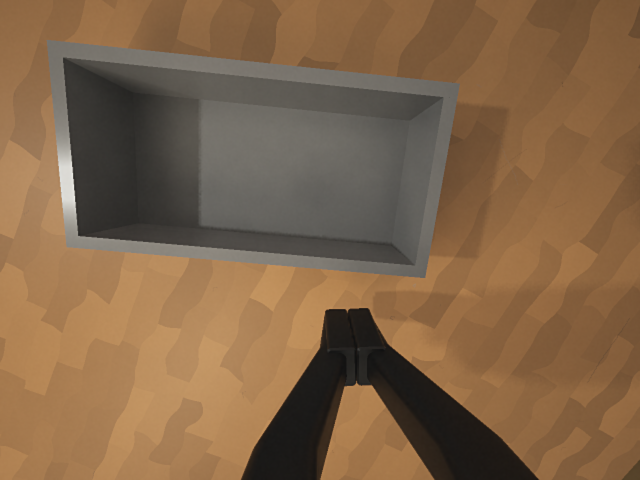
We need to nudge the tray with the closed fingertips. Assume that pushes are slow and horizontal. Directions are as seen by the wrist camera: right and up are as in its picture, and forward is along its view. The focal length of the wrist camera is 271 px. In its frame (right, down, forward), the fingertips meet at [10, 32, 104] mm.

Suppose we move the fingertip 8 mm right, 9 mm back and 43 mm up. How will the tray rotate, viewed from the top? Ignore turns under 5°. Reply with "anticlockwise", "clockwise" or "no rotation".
anticlockwise

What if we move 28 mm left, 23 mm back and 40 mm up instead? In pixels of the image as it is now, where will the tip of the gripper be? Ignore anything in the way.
[260, 212]

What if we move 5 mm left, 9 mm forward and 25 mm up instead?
[332, 256]

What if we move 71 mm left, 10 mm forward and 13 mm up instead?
[176, 285]
